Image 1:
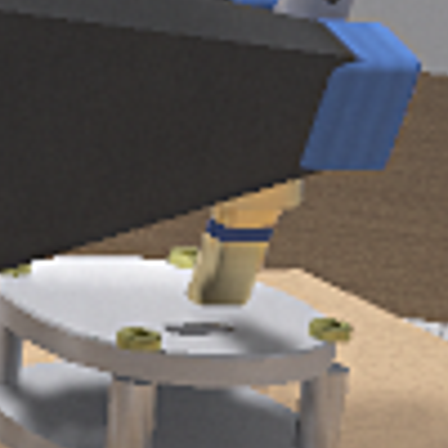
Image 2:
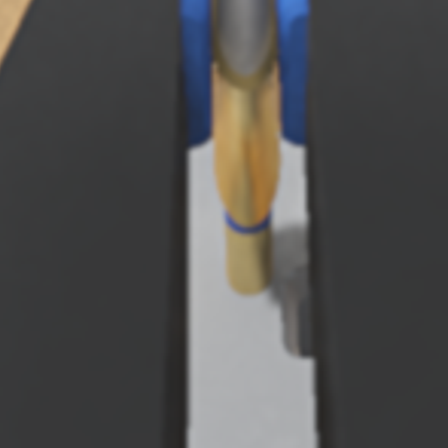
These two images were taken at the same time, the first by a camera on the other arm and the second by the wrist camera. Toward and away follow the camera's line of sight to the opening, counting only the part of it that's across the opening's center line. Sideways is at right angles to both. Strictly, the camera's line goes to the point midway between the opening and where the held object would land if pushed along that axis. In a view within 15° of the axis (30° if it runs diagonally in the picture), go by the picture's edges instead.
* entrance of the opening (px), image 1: (199, 329)
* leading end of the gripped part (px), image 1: (217, 298)
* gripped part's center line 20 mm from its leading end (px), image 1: (268, 143)
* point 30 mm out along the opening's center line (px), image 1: (228, 59)
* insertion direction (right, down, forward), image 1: [-0.08, 0.98, 0.19]
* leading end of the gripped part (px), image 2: (248, 256)
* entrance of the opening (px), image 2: (307, 311)
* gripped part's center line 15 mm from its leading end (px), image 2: (246, 137)
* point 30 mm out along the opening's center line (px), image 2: (172, 75)
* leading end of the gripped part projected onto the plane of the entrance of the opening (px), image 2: (257, 271)
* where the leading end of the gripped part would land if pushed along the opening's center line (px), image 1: (214, 317)
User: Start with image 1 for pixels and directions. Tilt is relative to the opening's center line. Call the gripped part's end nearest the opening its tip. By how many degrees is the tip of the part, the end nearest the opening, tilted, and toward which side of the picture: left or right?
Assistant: 11° to the left
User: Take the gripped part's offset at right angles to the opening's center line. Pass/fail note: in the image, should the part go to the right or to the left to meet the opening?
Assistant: To the left
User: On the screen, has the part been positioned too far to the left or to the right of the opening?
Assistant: It has been positioned too far to the right.
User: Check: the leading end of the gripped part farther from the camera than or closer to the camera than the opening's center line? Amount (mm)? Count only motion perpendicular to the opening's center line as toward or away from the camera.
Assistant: 5.8 mm farther
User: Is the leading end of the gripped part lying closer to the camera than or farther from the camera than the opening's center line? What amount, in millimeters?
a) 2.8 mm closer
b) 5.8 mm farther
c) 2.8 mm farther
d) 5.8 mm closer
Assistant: b
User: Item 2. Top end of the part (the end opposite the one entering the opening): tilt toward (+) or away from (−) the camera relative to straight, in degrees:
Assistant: 15°
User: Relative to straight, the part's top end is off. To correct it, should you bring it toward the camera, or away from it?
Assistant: away
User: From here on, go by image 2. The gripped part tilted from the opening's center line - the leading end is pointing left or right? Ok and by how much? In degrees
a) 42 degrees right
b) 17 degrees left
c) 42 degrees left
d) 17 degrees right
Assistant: b
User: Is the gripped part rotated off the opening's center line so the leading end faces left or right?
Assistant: left
